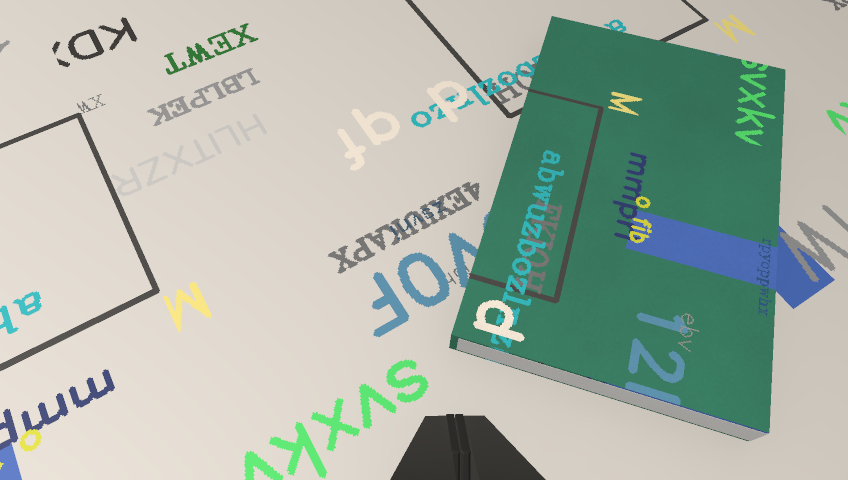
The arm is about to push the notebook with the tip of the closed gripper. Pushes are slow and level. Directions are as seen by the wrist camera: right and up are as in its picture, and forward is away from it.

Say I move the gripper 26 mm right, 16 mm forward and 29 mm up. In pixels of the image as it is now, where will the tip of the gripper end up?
(545, 305)

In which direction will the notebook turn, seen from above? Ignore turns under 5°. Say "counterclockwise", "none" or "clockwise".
none

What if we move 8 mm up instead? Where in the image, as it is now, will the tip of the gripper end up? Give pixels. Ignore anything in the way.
(454, 396)

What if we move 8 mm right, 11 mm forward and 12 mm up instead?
(480, 371)
